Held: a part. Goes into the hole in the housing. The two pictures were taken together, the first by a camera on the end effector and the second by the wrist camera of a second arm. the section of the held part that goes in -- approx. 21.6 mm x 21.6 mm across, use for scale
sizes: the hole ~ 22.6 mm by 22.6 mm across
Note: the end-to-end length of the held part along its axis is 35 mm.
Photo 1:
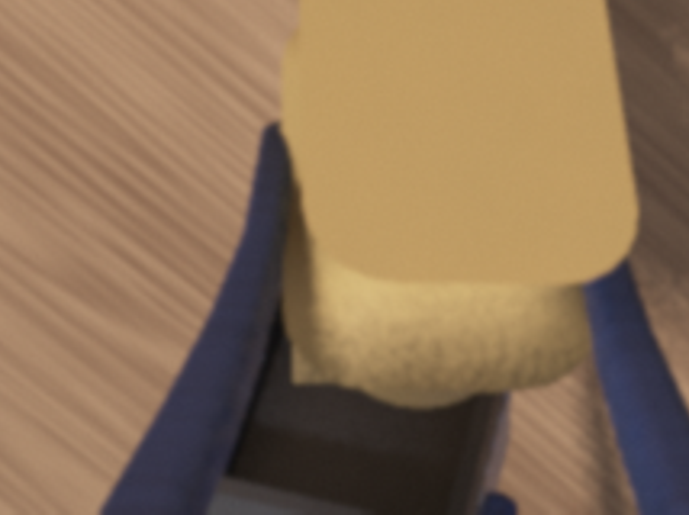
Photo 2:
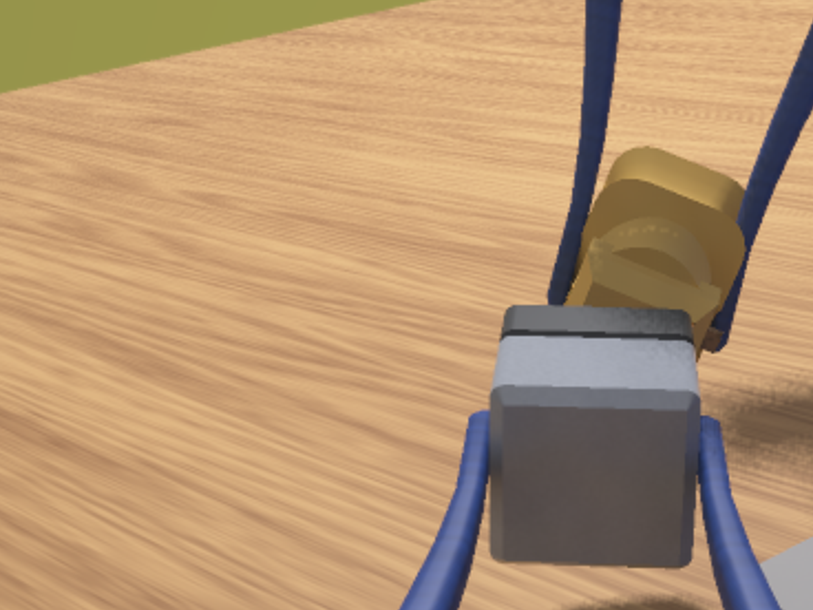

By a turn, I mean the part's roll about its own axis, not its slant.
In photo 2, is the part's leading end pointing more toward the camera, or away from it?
Toward
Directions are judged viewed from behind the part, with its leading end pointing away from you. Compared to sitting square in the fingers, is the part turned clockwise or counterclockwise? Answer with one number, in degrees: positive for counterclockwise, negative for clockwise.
5
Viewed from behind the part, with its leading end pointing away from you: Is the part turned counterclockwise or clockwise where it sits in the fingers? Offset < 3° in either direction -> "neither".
Counterclockwise
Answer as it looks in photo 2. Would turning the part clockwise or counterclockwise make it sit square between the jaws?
Counterclockwise
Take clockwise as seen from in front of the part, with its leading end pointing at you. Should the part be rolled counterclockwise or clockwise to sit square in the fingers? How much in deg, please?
Counterclockwise, 5°
